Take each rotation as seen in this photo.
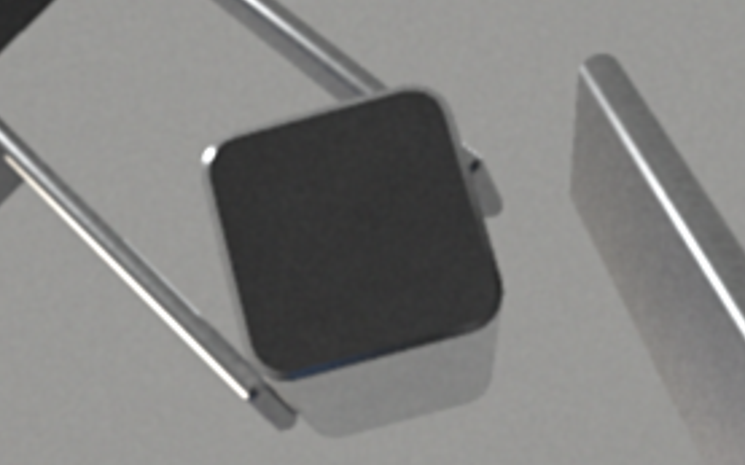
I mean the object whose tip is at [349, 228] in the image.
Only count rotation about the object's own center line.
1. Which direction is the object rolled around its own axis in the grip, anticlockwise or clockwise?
Clockwise
